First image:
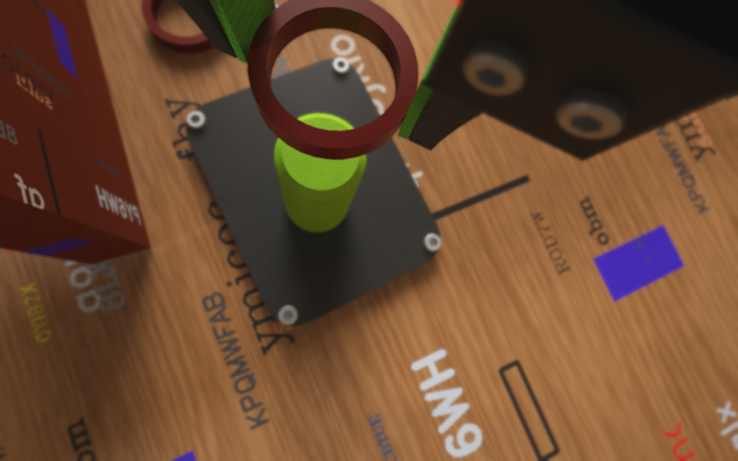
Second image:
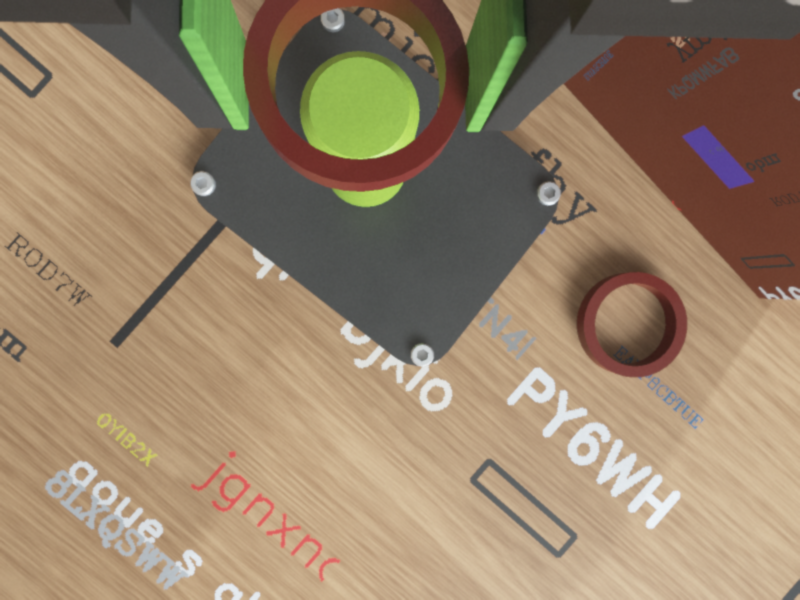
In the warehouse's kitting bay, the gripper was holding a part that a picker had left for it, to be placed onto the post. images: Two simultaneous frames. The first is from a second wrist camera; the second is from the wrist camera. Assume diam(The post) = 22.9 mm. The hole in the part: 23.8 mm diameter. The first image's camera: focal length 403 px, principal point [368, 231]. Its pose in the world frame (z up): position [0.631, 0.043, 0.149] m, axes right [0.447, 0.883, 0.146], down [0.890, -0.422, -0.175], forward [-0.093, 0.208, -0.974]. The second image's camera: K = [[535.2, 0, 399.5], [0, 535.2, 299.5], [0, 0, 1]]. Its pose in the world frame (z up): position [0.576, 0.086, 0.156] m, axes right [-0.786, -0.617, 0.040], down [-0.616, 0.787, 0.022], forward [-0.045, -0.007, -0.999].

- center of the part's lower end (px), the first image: [334, 84]
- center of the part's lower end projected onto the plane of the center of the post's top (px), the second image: [362, 134]
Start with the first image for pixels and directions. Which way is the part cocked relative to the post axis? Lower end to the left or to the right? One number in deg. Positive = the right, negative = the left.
2
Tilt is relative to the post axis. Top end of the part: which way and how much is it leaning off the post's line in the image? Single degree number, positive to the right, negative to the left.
-2°
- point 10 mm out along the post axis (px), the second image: [357, 87]
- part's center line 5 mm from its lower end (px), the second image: [357, 73]
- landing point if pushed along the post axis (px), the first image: [328, 134]
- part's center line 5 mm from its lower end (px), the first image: [334, 70]
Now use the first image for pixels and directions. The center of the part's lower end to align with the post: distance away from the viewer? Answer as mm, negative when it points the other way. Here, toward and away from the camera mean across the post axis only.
-4.9
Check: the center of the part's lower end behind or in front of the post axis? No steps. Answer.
behind
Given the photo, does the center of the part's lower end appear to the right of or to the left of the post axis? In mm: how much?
right, 1.2 mm
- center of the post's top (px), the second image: [359, 107]
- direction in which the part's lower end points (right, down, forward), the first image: [-0.11, 0.16, 0.98]
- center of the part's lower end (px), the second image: [358, 88]
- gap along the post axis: 23.5 mm
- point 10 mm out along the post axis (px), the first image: [322, 136]
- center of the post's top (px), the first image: [321, 153]
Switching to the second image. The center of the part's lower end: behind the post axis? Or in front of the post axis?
in front
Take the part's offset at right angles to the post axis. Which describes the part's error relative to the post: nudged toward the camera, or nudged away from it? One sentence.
It's nudged toward the camera.
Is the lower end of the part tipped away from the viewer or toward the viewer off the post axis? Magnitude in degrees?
toward, 1°
